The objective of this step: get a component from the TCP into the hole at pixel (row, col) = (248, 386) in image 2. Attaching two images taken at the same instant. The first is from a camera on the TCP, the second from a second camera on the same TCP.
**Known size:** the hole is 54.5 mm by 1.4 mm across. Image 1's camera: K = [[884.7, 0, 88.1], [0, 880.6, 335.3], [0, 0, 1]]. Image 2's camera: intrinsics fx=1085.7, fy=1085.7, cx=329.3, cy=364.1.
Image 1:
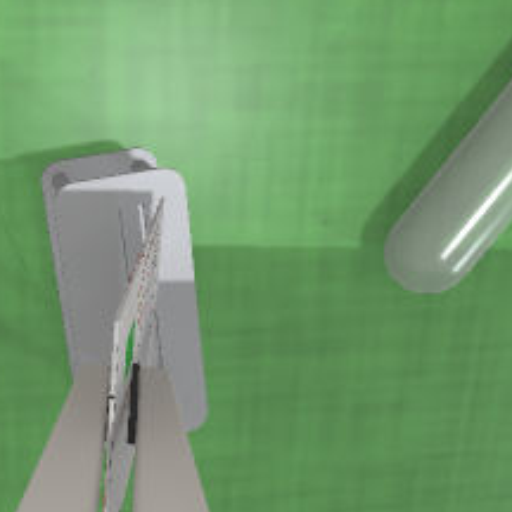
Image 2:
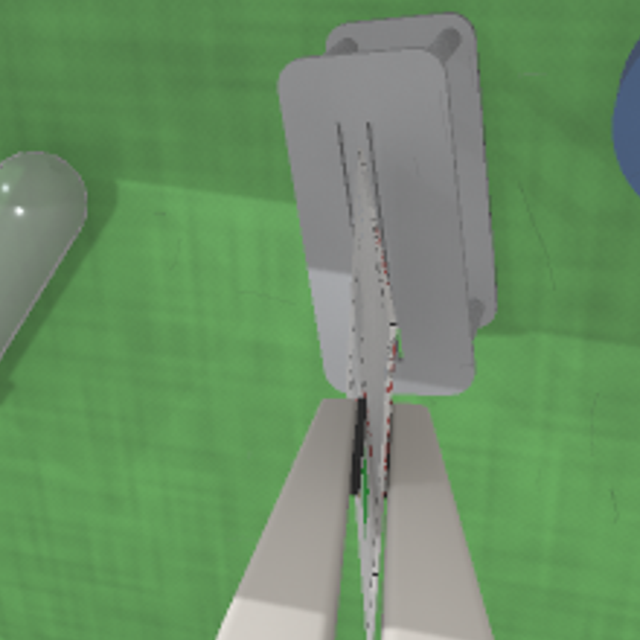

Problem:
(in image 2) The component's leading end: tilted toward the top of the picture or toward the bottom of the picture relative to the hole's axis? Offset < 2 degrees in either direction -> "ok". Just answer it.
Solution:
Down

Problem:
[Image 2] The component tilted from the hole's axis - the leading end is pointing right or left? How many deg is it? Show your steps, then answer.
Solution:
Leading end at [353, 272]
50 mm back along its center line: [366, 382]
If it were straight, that would be at [279, 387]
The difference has a component of 84.5 px right
At about 5.65 px/mm, that's 84.5 / 5.65 = 15.0 mm
Its back end leans asin(15.0 / 50) = 17° that way, so its leading end points left
Answer: Left, 17 degrees

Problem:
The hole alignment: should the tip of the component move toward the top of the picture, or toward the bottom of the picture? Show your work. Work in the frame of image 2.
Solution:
Leading end at [353, 272], hole at [386, 248]
Gap along the axis ≈ 4.9 mm
Pushed straight in, it lands at [359, 263]
Its miss has a component of 18.0 px toward the bottom of the picture
Scale that way ≈ 4.32 px/mm
Offset = 18.0 / 4.32 = 4.2 mm
Answer: Up

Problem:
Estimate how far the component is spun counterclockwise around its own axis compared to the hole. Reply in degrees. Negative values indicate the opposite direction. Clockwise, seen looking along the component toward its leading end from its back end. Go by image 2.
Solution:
-10
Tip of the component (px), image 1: [155, 296]
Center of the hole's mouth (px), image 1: [130, 306]
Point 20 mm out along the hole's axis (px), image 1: [144, 331]
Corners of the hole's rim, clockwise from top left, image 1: [115, 212], [120, 211], [143, 393], [138, 394]
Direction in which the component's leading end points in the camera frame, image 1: [0.16, -0.38, 0.91]
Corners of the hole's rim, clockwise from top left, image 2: [366, 126], [373, 126], [403, 358], [397, 358]
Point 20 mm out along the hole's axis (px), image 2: [362, 286]
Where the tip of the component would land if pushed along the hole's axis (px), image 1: [151, 291]

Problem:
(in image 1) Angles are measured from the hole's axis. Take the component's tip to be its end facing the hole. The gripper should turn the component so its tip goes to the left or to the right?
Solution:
So the tip goes to the left.

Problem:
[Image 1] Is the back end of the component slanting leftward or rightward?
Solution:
It slants leftward.

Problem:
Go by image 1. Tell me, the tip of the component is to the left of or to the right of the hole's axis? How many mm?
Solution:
Right, 5.7 mm

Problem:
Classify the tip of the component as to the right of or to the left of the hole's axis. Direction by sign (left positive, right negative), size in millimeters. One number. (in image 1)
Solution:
-5.7
